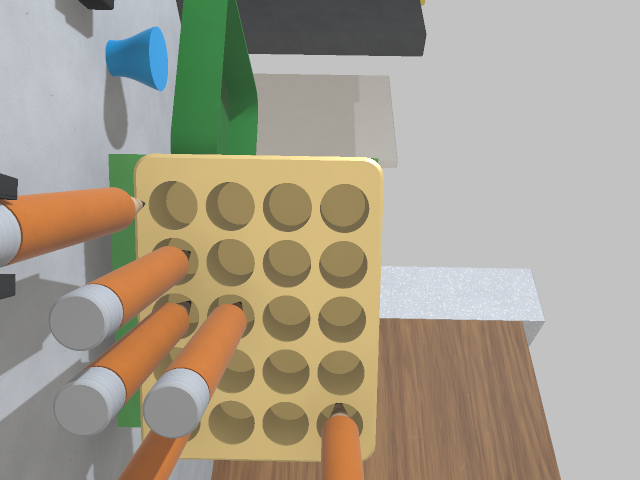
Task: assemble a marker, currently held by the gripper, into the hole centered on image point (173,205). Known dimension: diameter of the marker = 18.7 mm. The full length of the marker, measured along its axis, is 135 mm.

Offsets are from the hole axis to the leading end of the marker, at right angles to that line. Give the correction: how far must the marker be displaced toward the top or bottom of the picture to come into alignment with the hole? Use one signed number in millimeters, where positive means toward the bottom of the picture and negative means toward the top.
+4.1 mm
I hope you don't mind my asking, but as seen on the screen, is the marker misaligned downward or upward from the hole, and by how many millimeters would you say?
Upward, 4.1 mm
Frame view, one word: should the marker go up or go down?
down
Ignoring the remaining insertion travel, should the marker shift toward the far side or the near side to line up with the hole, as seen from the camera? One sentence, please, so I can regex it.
It should shift toward the near side.
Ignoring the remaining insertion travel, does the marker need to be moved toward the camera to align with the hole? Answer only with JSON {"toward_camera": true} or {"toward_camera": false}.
{"toward_camera": true}
